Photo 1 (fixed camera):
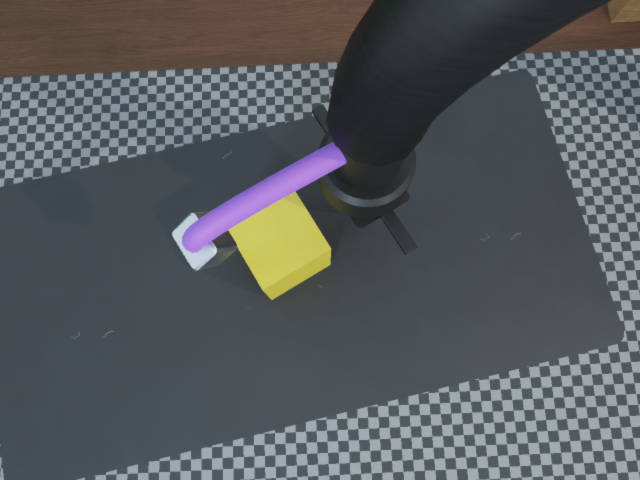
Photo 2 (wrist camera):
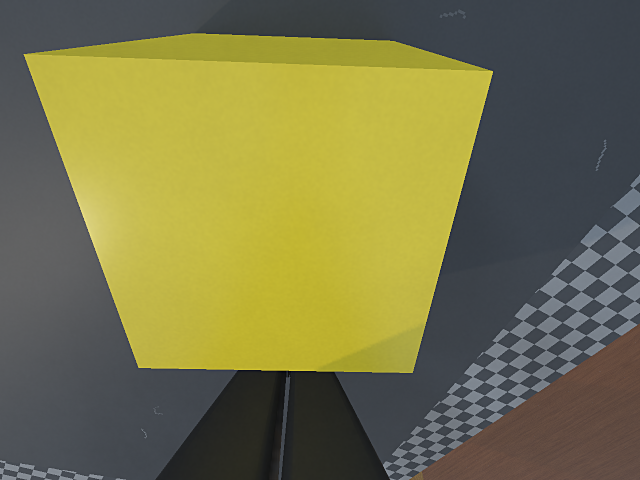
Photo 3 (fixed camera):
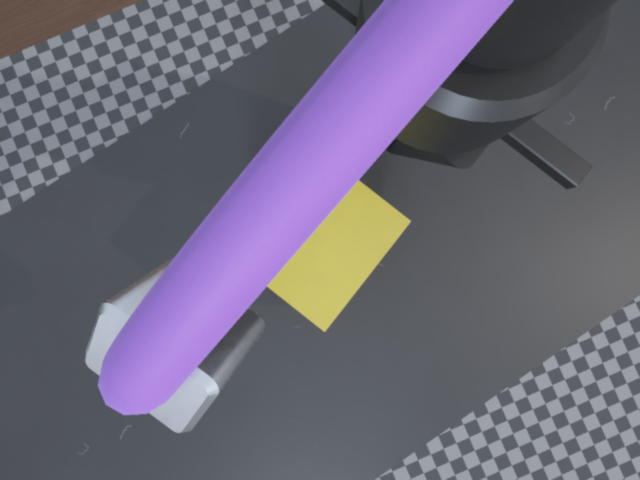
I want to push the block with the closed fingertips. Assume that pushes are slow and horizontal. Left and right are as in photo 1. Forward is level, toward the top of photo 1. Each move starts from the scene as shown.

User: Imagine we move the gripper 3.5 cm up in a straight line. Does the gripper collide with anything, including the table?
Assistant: No

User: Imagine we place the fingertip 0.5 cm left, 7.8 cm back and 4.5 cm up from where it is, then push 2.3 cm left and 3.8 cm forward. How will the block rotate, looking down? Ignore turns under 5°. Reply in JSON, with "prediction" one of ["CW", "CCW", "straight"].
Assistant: {"prediction": "CCW"}

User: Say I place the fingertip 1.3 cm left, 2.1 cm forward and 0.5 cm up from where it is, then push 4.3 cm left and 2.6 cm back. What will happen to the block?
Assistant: It slides, and turns counterclockwise by about 10° (seen from above).

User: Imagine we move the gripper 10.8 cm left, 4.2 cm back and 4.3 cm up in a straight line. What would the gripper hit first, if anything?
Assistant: The block

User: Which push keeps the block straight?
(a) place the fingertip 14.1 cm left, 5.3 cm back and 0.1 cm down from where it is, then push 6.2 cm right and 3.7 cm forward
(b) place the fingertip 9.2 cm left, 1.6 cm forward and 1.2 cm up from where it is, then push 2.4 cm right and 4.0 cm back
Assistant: (b)

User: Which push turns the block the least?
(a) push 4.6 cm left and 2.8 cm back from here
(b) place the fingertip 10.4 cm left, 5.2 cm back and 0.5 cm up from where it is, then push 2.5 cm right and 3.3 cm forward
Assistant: (a)

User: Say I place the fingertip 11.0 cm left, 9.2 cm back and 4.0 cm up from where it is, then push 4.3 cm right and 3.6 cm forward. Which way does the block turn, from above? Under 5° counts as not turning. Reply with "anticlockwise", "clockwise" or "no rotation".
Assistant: anticlockwise

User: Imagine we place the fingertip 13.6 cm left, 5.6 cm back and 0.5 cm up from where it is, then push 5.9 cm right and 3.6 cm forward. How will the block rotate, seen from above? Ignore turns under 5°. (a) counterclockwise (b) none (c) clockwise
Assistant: c

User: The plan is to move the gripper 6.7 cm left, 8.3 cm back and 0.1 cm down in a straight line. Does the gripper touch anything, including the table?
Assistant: Yes
